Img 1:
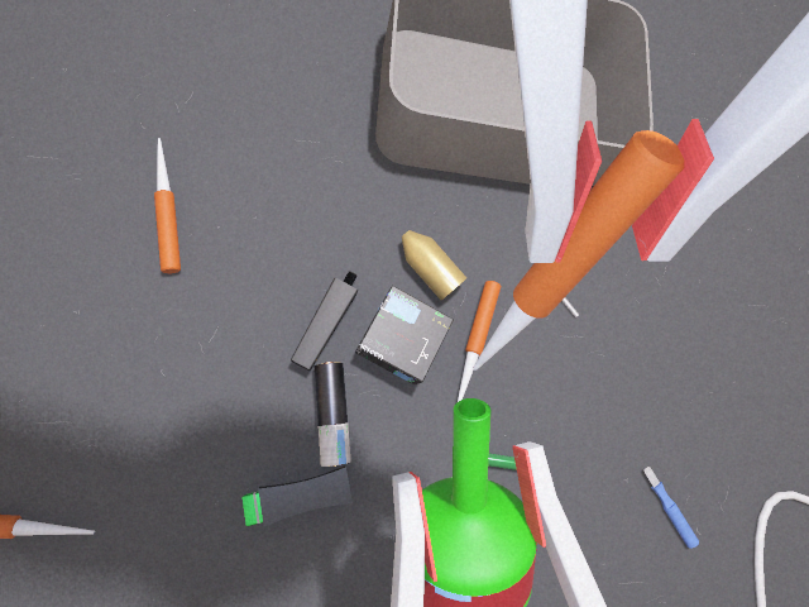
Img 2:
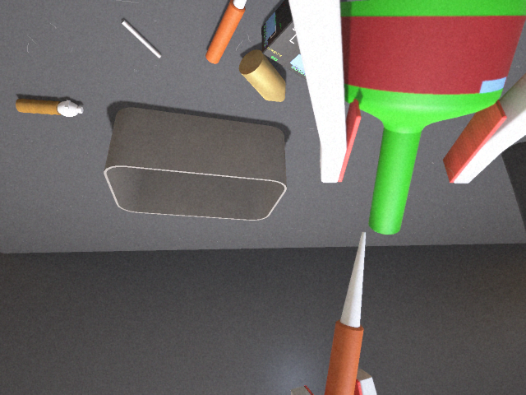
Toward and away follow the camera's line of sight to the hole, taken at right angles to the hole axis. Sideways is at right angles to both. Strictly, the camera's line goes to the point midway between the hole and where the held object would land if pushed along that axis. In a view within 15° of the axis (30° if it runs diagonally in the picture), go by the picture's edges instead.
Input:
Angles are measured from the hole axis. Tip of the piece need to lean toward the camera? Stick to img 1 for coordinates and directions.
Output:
Yes
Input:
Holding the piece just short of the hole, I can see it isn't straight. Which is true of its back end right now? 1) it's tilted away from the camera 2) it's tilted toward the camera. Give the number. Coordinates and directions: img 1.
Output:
2
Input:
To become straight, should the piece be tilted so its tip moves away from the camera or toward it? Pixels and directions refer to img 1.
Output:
It should be tilted so its tip moves toward the camera.
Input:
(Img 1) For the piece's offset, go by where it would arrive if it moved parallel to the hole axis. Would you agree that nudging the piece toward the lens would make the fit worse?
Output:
No
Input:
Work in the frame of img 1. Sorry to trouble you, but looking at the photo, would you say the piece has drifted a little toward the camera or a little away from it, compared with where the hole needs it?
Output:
away
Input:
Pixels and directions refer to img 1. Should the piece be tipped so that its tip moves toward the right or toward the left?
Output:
Its tip should move toward the right.
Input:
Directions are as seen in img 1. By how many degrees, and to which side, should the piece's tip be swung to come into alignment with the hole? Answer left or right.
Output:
22 degrees, right
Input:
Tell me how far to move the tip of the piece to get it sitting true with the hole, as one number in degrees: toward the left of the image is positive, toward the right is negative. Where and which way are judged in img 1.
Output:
-22°
